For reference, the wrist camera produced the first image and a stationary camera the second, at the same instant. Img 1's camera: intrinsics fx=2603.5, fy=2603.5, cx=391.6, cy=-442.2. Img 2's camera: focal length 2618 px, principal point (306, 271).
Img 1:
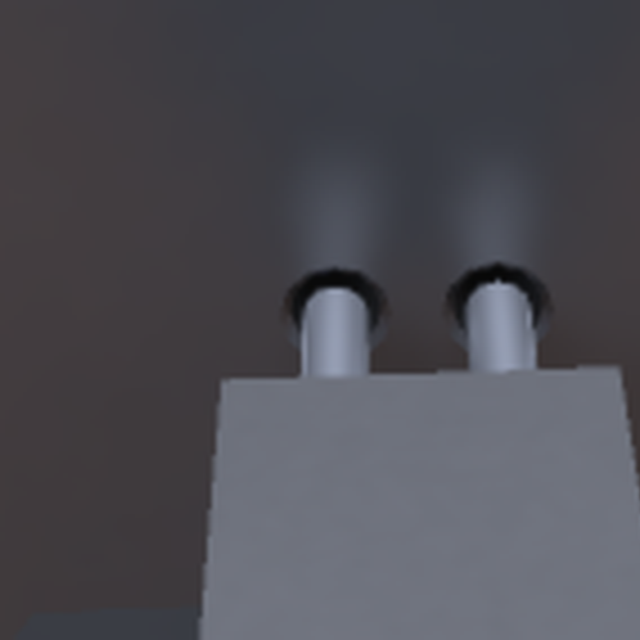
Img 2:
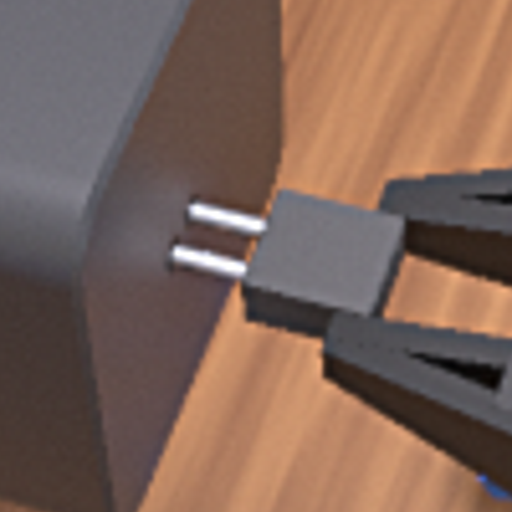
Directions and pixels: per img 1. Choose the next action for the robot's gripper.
It's lined up and straight, so push it straight in.
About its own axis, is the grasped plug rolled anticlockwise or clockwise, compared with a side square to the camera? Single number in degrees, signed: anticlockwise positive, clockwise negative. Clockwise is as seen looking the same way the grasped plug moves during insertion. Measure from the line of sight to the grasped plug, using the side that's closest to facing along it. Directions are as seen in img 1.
-1
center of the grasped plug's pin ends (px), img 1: (416, 313)
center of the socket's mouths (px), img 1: (417, 313)
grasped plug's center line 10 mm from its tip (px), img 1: (425, 518)
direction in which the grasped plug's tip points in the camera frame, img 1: [-0.01, -0.29, 0.96]
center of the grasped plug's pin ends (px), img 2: (184, 233)
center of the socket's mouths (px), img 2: (182, 234)
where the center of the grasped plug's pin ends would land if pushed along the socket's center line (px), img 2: (182, 233)
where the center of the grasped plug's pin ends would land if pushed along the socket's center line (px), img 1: (416, 310)
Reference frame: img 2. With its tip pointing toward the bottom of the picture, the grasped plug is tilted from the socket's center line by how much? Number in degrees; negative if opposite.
1
